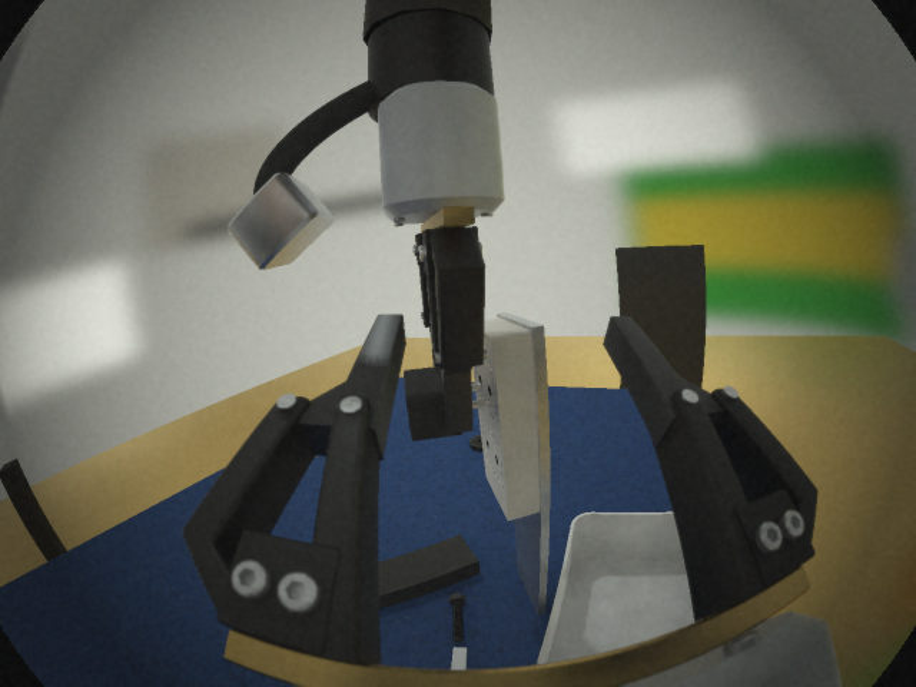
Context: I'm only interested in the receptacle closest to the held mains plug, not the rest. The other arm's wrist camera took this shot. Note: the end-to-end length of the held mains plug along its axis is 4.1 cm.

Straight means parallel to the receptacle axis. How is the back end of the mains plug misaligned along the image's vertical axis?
Tilted up
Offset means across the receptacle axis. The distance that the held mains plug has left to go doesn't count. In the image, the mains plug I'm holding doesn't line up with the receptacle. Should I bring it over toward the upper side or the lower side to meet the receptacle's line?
upper
